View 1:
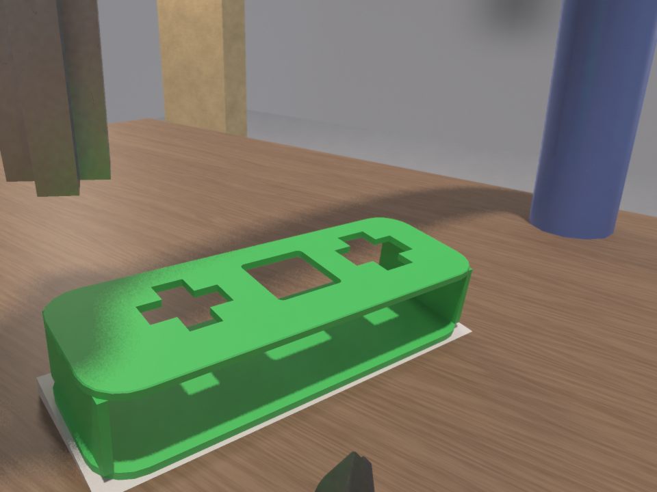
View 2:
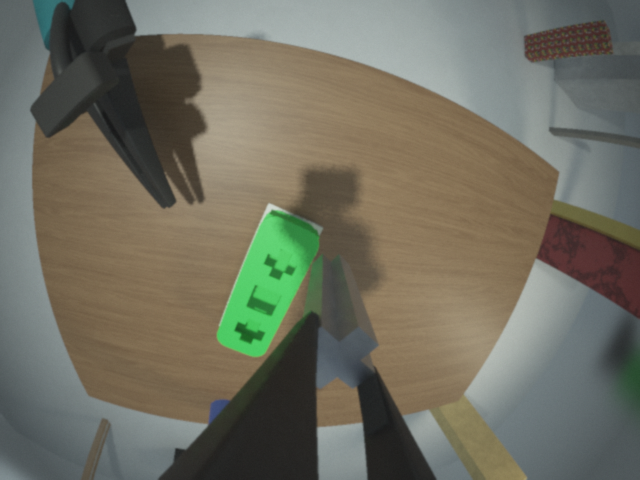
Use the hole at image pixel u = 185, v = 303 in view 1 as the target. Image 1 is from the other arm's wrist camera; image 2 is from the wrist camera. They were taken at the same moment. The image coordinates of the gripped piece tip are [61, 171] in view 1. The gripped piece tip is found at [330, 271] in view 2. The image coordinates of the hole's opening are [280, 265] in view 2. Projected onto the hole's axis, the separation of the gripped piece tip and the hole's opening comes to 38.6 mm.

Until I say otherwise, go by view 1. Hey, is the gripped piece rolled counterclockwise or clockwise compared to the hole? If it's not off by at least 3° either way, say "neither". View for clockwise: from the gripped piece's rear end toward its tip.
Clockwise
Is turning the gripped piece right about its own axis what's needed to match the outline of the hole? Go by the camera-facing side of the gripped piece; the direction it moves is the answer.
Yes
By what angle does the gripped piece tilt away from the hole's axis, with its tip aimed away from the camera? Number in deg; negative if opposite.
9
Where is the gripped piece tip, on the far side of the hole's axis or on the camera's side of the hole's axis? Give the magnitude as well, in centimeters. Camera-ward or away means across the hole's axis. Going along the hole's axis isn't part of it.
Far side, 2.33 cm
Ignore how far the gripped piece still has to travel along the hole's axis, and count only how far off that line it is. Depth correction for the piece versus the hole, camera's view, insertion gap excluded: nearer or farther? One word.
nearer
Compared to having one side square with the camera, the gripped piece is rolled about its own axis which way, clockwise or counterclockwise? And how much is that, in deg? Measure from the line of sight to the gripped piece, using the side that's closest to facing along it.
Clockwise, 6°
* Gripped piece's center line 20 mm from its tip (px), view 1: [52, 112]
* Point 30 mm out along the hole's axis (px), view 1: [185, 222]
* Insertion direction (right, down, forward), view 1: [-0.11, 0.88, 0.45]
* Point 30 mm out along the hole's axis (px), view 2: [278, 278]
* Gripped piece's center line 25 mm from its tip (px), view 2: [331, 281]
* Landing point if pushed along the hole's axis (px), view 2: [325, 255]
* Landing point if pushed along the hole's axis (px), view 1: [72, 275]
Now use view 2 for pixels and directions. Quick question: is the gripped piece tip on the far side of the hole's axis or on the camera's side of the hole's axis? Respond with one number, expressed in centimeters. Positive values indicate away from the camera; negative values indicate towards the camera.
-0.57
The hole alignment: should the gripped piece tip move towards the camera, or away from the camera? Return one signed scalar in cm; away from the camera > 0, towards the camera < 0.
0.57
